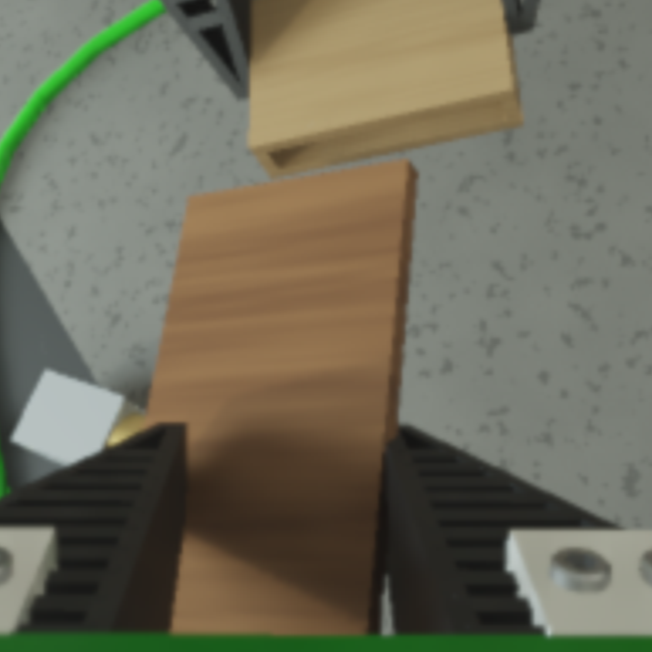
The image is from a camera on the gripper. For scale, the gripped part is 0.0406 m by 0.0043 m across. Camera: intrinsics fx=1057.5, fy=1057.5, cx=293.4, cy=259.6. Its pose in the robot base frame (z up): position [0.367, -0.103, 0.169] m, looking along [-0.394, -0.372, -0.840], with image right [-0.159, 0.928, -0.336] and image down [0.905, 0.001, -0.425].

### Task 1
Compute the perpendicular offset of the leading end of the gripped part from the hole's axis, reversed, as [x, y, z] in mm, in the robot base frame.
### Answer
[-1.8, 12.0, -11.5]
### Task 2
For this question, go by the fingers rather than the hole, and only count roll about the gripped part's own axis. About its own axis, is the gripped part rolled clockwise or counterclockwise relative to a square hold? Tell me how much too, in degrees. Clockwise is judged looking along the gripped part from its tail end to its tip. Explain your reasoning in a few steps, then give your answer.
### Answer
Across its tip, its midline runs from (195, 201) to (413, 164)
Square in the fingers, that would run from (176, 170) to (421, 197)
So it's rolled about 29° counterclockwise
=> counterclockwise, 29 deg
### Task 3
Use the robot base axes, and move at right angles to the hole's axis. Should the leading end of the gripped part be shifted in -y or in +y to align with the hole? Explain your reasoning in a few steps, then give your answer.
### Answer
Move right ≈ 14.8 mm, along [-0.17, 0.95, -0.28]
Move away from the camera ≈ 7.6 mm, along [0.08, -0.27, -0.96]
y: 14.8 × 0.95 + 7.6 × -0.27 = 12.0 mm
=> +y
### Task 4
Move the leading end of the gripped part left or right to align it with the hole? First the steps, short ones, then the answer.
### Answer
Tip at (298, 184), hole at (384, 136)
Gap along the axis ≈ 14.3 mm
Pushed straight in, it lands at (298, 113)
Its miss has a component of 85.7 px left
Scale that way ≈ 5.78 px/mm
Offset = 85.7 / 5.78 = 14.8 mm
=> right
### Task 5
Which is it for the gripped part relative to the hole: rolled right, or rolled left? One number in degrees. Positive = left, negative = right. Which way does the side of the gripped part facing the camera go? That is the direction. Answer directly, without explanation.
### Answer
7
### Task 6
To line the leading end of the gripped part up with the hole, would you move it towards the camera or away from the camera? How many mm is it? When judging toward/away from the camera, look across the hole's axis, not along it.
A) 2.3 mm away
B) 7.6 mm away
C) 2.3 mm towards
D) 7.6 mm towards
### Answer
B
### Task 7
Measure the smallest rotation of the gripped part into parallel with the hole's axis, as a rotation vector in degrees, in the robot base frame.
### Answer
[0, 0, 7]
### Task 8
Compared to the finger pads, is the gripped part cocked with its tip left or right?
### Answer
right
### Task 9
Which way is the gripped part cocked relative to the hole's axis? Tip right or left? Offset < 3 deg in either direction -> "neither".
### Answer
right
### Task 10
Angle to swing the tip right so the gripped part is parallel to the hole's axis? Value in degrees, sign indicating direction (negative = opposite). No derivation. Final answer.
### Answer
-7
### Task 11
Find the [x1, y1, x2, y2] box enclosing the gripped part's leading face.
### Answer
[188, 157, 418, 207]
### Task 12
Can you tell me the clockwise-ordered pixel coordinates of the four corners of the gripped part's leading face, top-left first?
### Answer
(188, 195), (408, 157), (418, 171), (201, 207)
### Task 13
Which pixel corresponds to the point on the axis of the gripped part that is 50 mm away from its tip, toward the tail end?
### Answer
(256, 483)
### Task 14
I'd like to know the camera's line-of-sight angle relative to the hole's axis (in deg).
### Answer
54 deg
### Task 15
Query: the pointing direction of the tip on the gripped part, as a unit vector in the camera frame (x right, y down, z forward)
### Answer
[0.12, -0.89, 0.45]
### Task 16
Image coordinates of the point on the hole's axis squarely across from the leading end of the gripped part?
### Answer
(388, 205)
